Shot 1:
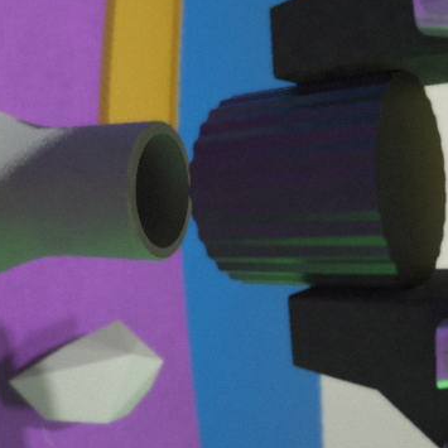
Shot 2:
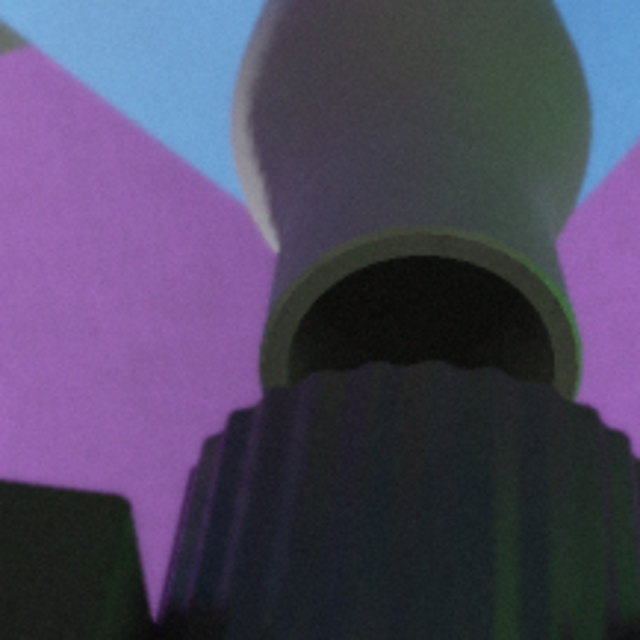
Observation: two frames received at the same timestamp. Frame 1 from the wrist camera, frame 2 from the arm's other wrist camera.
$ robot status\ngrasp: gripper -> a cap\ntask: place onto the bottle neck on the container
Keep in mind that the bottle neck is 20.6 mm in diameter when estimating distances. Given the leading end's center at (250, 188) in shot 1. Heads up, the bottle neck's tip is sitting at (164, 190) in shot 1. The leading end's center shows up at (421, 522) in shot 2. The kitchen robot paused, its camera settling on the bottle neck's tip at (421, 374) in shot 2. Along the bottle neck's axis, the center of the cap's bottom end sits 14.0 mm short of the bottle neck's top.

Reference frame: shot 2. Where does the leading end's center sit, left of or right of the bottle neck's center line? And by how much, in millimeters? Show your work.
Leading end at (421, 522), bottle neck at (421, 374)
Gap along the axis ≈ 14.0 mm
Pushed straight on, it lands at (418, 394)
Its miss has a component of 3.8 px left
Scale that way ≈ 15.88 px/mm
Offset = 3.8 / 15.88 = 0.2 mm
Answer: Left, 0.2 mm

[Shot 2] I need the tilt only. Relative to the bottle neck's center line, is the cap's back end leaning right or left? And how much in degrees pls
Left, 4 degrees

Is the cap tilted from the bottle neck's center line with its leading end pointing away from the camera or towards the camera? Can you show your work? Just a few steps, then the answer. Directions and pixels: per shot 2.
If it were straight, the cap would be seen about 36° from end-on
It's seen about 52° from end-on
Its back end leans 52 - 36 = 16° away from the camera, so its leading end points towards the camera
Answer: Towards

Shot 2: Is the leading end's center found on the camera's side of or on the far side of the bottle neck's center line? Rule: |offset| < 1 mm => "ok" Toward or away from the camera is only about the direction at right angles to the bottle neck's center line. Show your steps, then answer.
Shot 2: leading end at (421, 522), bottle neck at (421, 374)
Shot 1: leading end at (250, 188), bottle neck at (164, 190)
Let g be the gap along the axis, d the offset away from shot 2's camera, and s the offset to the right in shot 2
s ≈ -0.2 mm
In shot 2 it looks 8.2 mm out along the axis: 0.5 g + 0.87 d = 8.2
In shot 1 it looks 11.7 mm out along the axis: 0.89 g - 0.46 d + 0.04 s = 11.7
Solving: g = 13.9 mm, d = 1.4 mm
Answer: Far side
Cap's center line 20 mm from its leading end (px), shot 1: (389, 179)
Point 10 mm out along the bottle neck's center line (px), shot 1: (227, 189)
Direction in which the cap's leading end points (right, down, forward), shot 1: [-0.88, 0.05, 0.47]
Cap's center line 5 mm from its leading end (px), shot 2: (416, 595)
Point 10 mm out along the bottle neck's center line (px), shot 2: (424, 461)
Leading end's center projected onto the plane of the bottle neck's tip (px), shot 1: (159, 189)
